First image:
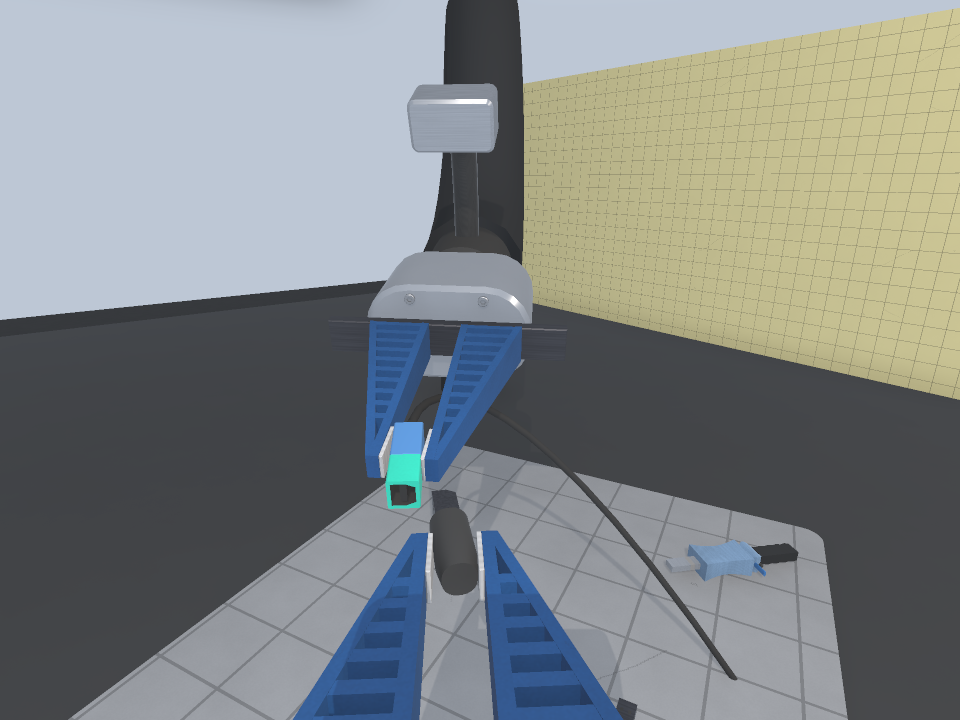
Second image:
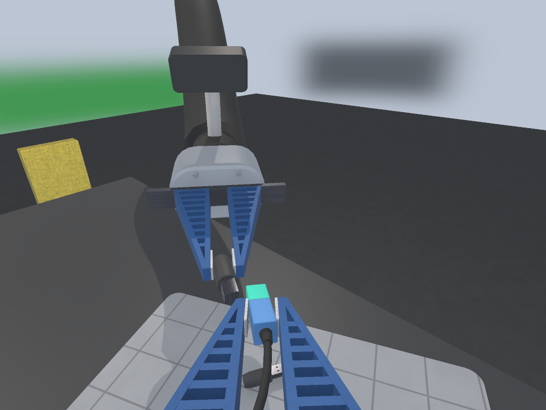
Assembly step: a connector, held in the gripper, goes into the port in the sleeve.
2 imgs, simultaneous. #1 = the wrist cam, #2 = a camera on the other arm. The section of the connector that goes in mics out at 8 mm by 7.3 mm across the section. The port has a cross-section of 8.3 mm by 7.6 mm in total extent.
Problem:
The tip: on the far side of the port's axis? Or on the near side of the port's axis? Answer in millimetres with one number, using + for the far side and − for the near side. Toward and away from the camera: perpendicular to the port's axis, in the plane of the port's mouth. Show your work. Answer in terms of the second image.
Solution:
The second image: tip at (231, 299), port at (256, 294)
The first image: tip at (443, 500), port at (403, 495)
Let g be the gap along the axis, d the offset away from the second image's camera, and s the offset to the right in the second image
s ≈ -12.4 mm
In the second image it looks 0.9 mm out along the axis: 0.52 g - 0.85 d - 0.06 s = 0.9
In the first image it looks 0.7 mm out along the axis: 0.67 g + 0.74 d + 0.02 s = 0.7
Solving: g = 1.0 mm, d = 0.4 mm
Answer: 0.4
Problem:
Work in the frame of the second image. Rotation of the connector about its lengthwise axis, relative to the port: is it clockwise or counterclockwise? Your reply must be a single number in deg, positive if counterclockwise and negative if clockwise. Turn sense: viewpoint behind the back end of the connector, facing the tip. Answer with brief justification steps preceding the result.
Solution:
Across its tip, its midline runs from (224, 300) to (238, 297)
Matched to the port, that would run from (224, 300) to (238, 297)
So it's rolled about 0°
Answer: 0
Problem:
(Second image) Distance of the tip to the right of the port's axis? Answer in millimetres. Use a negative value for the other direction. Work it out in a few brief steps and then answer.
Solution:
Tip at (231, 299), port at (256, 294)
Gap along the axis ≈ 1.0 mm
Pushed straight in, it lands at (231, 300)
Its miss has a component of 24.8 px left
Scale that way ≈ 1.99 px/mm
Offset = 24.8 / 1.99 = 12.5 mm
Answer: -12.5
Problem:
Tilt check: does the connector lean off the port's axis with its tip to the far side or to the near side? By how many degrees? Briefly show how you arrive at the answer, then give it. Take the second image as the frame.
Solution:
Tip at (231, 299)
30 mm back along its center line: (222, 265)
If it were straight, that would be at (229, 271)
The difference has a component of 7.8 px to the near side
At about 1.54 px/mm, that's 7.8 / 1.54 = 5.1 mm
Its back end leans asin(5.1 / 30) = 10° that way, so its tip points to the far side
Answer: Far side, 10°
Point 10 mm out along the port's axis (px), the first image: (400, 518)
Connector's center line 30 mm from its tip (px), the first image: (457, 566)
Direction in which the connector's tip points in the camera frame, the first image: [-0.16, -0.32, 0.93]
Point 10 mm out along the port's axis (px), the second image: (253, 284)
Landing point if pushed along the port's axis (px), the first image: (444, 498)
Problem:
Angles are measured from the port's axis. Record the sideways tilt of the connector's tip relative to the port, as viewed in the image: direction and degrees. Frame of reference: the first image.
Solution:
Left, 6°
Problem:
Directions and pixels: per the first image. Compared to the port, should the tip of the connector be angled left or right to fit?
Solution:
Right.
